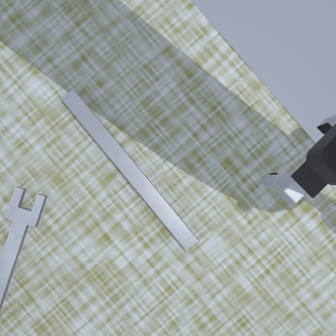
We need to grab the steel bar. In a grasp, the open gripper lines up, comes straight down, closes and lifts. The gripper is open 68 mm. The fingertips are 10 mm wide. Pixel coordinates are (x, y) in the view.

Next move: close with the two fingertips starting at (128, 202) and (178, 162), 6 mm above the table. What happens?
It's held firmly, and lifts cleanly.
